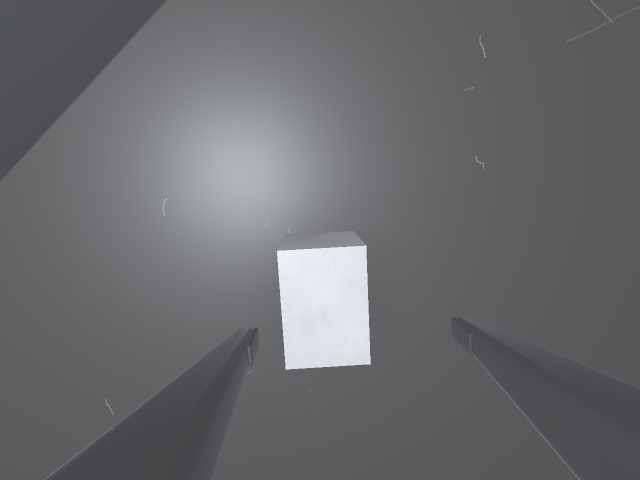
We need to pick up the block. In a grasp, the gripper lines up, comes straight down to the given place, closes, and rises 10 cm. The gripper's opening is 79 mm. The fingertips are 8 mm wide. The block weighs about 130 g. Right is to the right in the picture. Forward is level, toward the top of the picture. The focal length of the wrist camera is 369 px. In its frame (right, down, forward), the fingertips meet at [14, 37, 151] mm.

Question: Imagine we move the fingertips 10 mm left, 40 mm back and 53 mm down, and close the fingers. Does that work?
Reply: No.
